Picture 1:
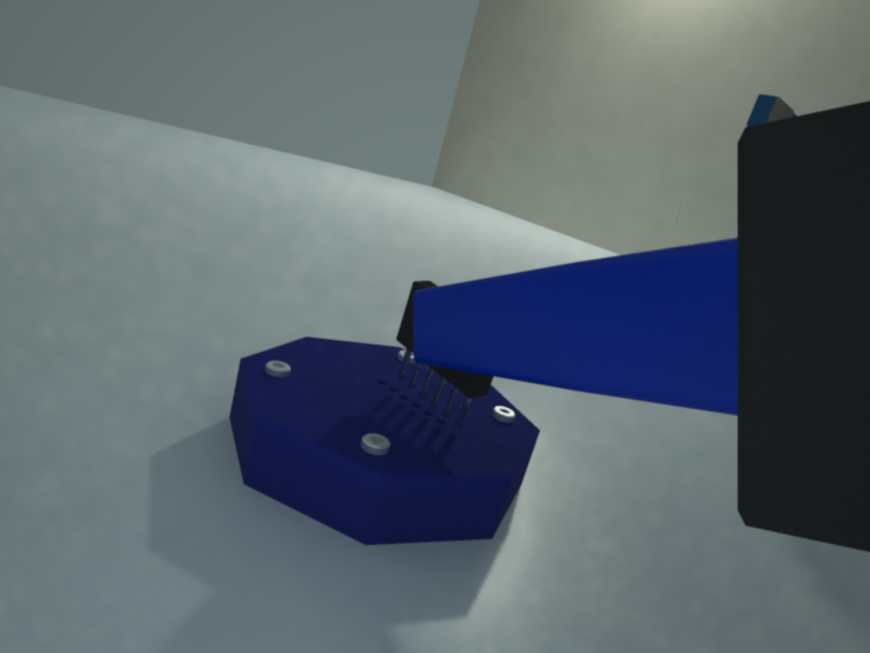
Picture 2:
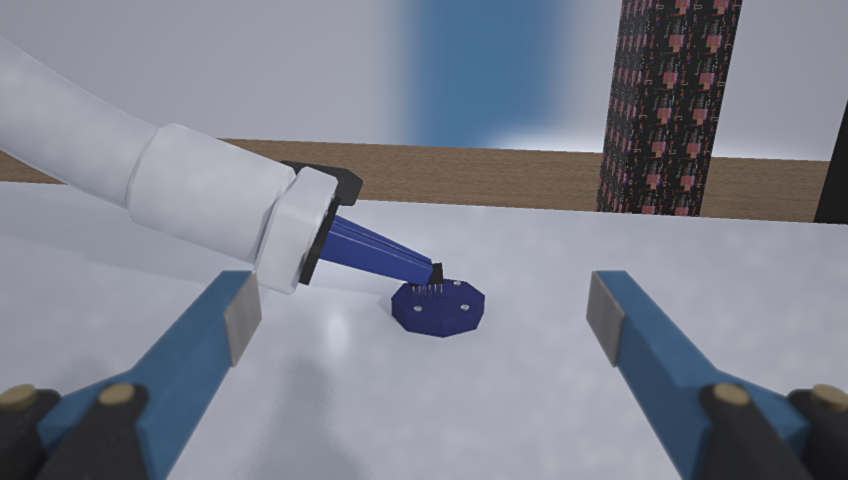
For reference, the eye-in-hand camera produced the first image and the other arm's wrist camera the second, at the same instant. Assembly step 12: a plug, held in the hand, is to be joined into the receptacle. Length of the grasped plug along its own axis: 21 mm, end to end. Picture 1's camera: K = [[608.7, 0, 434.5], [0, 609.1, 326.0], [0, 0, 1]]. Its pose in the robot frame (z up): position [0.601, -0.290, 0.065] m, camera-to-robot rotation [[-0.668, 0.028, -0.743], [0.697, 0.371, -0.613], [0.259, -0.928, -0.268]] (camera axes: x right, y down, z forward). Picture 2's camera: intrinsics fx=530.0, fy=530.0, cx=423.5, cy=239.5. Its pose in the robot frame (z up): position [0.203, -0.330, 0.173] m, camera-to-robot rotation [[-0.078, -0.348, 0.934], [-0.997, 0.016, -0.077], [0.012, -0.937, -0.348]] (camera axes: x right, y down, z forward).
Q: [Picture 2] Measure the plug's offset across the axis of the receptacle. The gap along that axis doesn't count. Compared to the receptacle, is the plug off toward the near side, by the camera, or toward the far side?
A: Toward the near side, 0.7 mm.
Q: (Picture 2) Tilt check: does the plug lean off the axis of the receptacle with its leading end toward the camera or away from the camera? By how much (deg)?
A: 3 deg toward
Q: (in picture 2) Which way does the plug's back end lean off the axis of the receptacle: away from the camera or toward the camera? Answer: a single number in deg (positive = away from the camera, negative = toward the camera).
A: 3
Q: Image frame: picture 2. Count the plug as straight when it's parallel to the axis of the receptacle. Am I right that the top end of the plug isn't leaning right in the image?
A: Yes
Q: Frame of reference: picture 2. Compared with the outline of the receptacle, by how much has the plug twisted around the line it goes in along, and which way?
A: Clockwise, 2°.
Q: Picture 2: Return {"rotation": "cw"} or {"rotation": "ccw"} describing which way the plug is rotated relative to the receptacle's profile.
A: {"rotation": "cw"}
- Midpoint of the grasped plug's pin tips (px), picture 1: (427, 401)
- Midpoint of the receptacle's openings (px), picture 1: (409, 401)
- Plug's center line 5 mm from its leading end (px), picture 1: (434, 379)
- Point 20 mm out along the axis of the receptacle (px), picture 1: (435, 307)
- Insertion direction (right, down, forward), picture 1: [-0.26, 0.93, 0.27]
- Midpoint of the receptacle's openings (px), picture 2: (434, 297)
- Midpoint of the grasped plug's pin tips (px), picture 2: (427, 295)
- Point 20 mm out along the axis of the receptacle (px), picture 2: (434, 269)
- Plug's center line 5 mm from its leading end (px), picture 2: (427, 288)
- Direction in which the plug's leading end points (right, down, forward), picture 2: [0.09, 0.95, 0.30]
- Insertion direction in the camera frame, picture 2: [-0.01, 0.94, 0.35]
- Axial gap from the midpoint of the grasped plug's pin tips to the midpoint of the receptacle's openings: 2.0 mm
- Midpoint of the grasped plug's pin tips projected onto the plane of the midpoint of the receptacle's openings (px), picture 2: (427, 298)
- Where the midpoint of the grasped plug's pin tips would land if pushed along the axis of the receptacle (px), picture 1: (425, 410)
